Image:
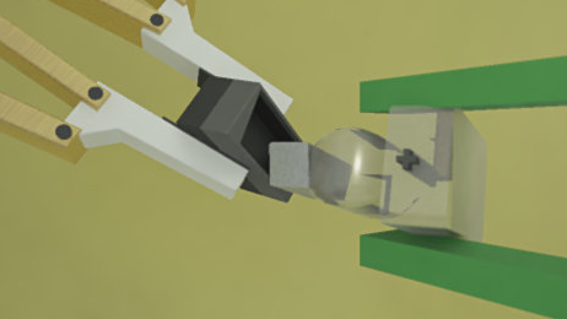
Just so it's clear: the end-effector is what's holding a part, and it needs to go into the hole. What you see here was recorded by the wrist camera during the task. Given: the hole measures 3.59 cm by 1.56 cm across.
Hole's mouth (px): (275, 146)
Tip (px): (292, 173)
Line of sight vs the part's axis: 58.3°
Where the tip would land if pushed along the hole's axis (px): (270, 167)
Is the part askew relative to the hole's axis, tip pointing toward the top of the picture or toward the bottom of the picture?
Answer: Down
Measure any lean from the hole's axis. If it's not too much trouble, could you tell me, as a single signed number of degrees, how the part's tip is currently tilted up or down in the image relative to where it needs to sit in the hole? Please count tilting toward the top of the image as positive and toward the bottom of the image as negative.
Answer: -10.7°
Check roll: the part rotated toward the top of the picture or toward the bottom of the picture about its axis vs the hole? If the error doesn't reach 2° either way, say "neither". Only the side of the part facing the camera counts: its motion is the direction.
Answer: Down
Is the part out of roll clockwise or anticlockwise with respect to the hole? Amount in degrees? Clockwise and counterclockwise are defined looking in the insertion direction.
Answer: 20.8° anticlockwise
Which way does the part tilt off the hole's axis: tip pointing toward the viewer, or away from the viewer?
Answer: Toward
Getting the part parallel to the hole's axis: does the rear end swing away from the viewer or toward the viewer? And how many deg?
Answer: 6.1° toward
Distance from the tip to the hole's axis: 7 mm
